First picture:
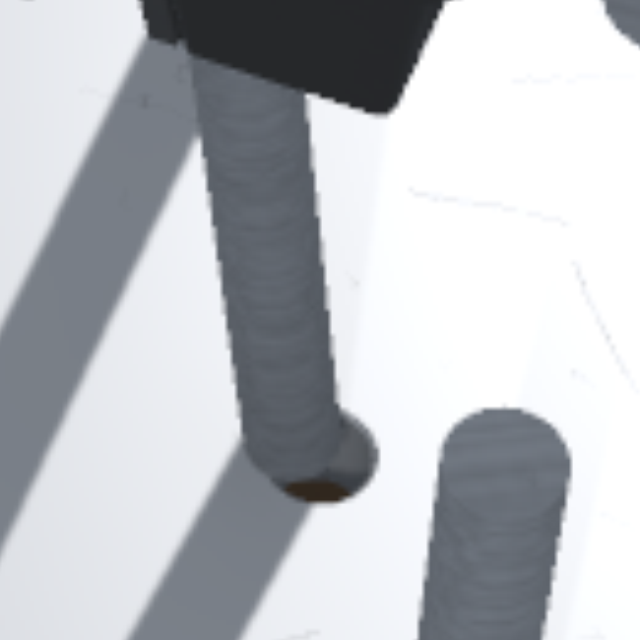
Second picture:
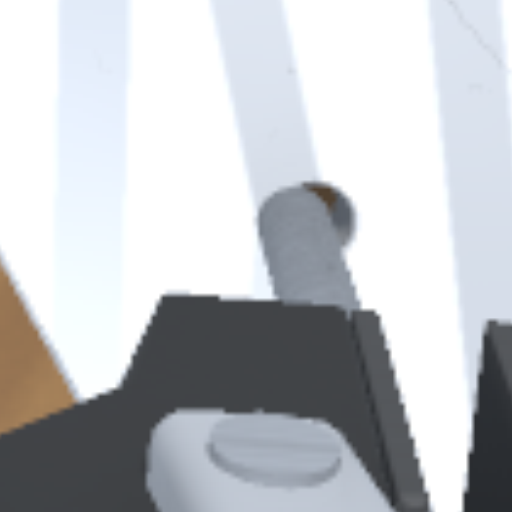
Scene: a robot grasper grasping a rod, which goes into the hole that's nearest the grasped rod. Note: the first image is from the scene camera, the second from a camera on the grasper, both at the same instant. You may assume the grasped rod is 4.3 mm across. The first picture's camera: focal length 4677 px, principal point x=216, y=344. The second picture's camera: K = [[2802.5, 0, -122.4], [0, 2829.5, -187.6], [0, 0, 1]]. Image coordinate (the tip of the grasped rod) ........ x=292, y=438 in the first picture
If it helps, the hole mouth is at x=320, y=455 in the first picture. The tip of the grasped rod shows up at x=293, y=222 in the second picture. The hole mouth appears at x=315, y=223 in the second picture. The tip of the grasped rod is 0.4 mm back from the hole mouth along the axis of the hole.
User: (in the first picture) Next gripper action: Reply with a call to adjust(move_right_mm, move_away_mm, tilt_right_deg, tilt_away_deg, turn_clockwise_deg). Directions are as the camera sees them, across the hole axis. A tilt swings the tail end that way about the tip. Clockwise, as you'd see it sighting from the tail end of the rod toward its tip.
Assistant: adjust(1.3, -0.5, 5, 2, 0)
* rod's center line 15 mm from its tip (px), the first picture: x=270, y=261
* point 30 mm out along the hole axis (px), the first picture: x=353, y=56
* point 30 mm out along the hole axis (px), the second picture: x=429, y=378
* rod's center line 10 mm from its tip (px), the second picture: x=310, y=278
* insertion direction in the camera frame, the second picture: [-0.03, -0.10, 0.99]
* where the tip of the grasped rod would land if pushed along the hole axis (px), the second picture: x=292, y=221
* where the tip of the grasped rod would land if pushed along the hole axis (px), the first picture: x=292, y=442
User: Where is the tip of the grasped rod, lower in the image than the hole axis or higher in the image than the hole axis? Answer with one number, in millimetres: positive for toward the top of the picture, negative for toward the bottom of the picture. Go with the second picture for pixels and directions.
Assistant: +0.2
